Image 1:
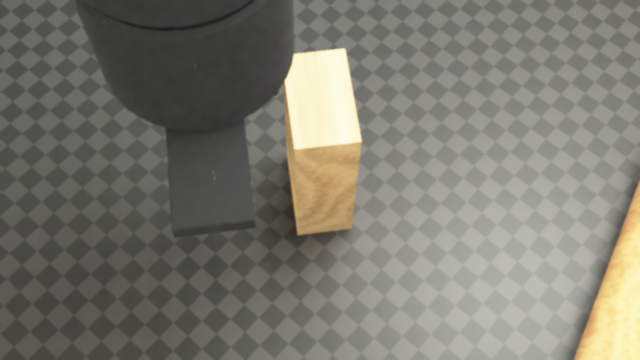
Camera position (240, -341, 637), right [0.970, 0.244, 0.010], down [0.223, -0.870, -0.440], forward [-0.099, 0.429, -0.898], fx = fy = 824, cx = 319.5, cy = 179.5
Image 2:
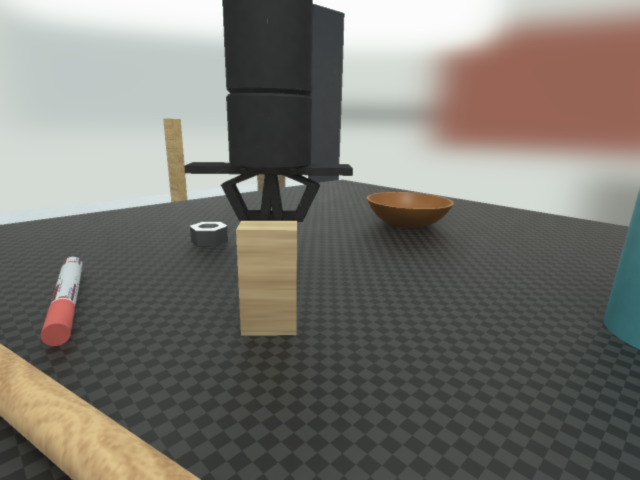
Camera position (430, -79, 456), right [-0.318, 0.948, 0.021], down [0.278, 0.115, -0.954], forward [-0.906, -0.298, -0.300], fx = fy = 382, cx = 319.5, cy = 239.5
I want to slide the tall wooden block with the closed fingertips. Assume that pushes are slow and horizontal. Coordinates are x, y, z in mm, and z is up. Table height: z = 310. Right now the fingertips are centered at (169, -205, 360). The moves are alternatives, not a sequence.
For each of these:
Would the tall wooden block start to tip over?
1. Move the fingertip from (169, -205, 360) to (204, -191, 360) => Yes
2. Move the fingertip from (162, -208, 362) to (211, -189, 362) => Yes
